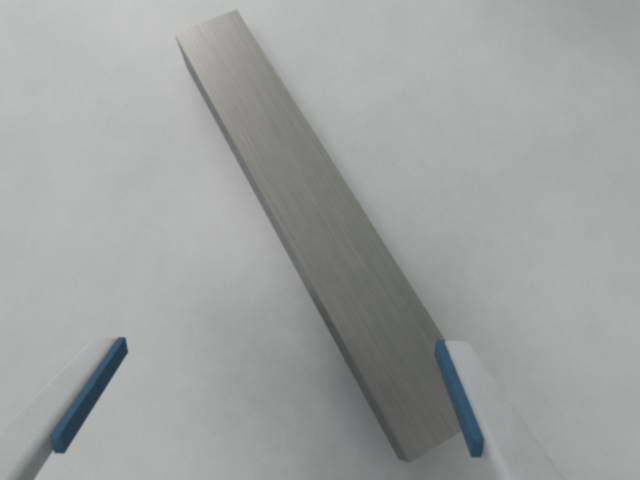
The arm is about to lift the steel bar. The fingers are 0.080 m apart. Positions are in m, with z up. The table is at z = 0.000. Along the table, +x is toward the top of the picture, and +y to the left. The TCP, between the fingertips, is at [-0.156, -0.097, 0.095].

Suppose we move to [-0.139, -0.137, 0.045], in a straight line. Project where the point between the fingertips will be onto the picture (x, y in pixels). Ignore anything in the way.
[400, 323]

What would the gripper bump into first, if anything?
Nothing

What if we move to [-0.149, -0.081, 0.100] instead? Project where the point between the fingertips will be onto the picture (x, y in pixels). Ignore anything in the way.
[217, 311]

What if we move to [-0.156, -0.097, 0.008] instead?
[295, 381]
